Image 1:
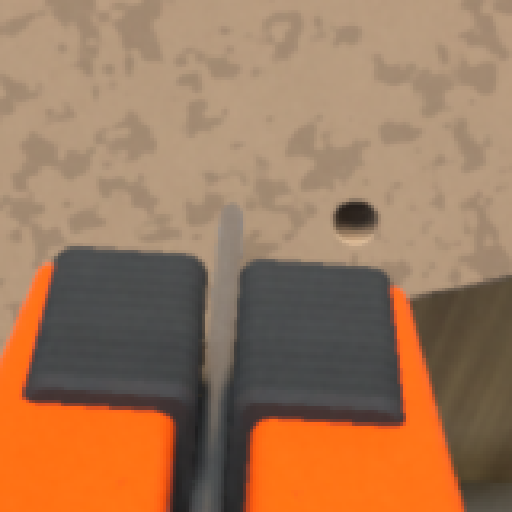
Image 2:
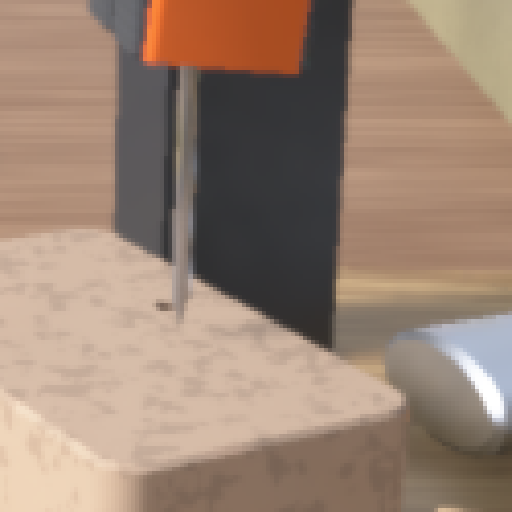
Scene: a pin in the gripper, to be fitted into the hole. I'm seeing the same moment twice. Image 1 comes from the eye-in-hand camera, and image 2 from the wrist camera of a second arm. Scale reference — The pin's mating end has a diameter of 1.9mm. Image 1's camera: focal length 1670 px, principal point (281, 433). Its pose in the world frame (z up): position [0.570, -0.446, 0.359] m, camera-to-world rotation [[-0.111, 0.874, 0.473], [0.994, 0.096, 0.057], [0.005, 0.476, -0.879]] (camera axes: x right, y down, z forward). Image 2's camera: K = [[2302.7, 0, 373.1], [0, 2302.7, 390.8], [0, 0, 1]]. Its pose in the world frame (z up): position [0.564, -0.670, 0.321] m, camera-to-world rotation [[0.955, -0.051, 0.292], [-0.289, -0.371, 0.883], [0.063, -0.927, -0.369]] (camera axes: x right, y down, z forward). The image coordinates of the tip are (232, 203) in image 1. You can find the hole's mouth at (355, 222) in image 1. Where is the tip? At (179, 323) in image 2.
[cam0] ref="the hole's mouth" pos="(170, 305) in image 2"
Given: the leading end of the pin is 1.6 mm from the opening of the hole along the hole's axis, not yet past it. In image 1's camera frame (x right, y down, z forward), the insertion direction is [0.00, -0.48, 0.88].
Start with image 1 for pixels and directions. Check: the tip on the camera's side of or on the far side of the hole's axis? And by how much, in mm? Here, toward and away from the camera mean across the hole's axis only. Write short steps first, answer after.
Image 1: tip at (232, 203), hole at (355, 222)
Image 2: tip at (179, 323), hole at (170, 305)
Let g be the gap along the axis, d the offset away from image 1's camera, and s the offset to the right in image 1
s ≈ -9.7 mm
In image 1 it looks -2.7 mm out along the axis: 0.36 g + 0.93 d + 0.09 s = -2.7
In image 2 it looks -1.8 mm out along the axis: 0.94 g + 0.12 d + 0.32 s = -1.8
Solving: g = 1.7 mm, d = -2.6 mm
Answer: 2.6 mm to the camera's side
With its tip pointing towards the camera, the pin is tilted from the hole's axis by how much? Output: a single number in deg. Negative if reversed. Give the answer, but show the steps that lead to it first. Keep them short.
Tip at (232, 203)
30 mm back along its center line: (218, 372)
If it were straight, that would be at (222, 372)
The difference has a component of 0.6 px towards the camera
At about 14.3 px/mm, that's 0.6 / 14.3 = 0.0 mm
Its tail end leans asin(0.0 / 30) = 0° that way
Answer: 0
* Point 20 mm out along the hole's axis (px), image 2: (175, 131)
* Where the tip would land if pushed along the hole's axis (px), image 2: (179, 337)
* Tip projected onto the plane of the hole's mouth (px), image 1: (233, 195)
